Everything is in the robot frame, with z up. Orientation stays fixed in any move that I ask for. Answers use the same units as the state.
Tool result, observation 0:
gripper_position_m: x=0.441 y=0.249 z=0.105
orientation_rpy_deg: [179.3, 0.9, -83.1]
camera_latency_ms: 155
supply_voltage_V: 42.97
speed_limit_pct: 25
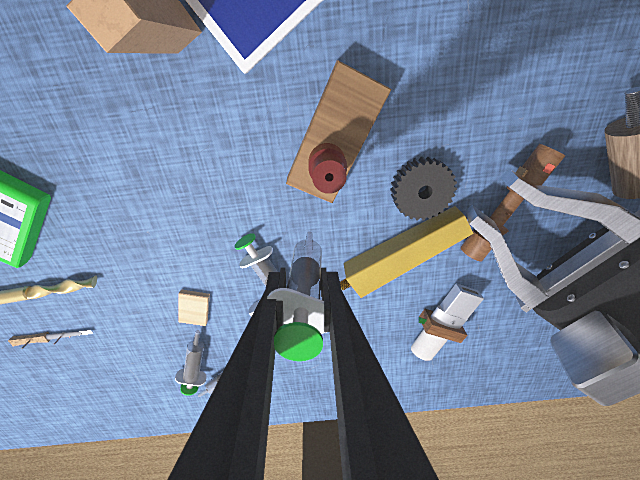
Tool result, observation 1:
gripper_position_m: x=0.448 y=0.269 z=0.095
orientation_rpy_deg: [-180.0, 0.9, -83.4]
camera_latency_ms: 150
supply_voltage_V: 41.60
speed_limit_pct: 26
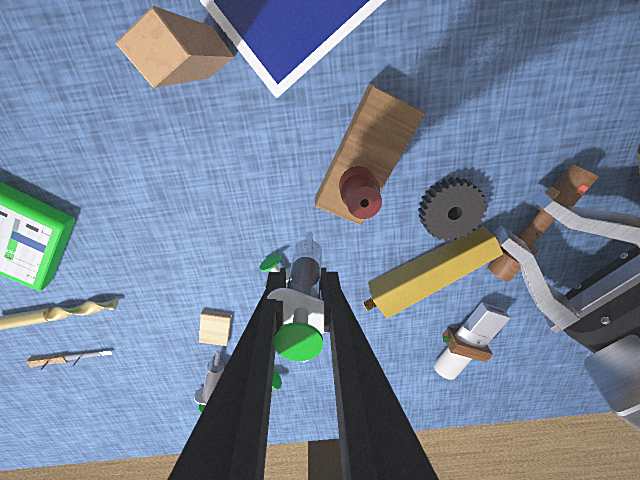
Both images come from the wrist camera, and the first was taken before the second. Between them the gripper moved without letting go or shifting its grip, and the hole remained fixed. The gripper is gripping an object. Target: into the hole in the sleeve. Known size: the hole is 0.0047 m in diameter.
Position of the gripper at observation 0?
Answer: x=0.441 y=0.249 z=0.105
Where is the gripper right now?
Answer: x=0.448 y=0.269 z=0.095
